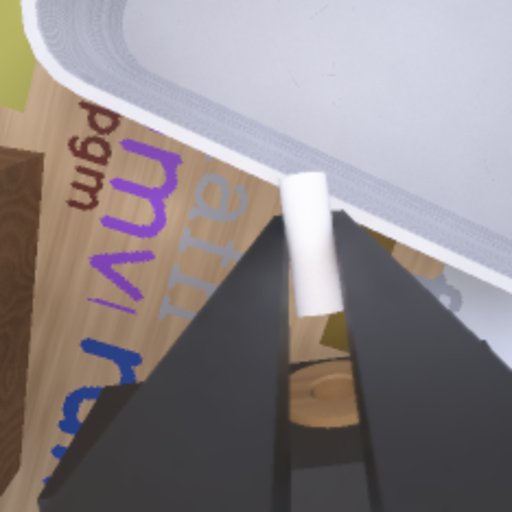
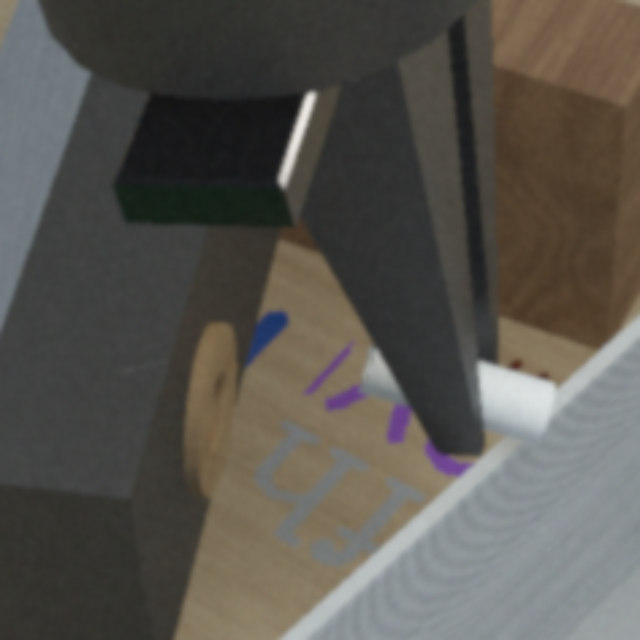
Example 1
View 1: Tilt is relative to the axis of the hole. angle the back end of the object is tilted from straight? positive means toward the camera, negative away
-17°
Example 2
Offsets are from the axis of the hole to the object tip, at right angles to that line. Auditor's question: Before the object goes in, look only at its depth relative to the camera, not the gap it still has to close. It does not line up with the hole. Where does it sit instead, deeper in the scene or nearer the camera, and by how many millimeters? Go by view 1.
Nearer the camera, 13.4 mm
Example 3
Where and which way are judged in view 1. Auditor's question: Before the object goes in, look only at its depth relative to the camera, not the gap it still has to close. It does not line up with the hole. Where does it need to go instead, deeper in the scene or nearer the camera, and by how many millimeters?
Deeper in the scene, 13.4 mm
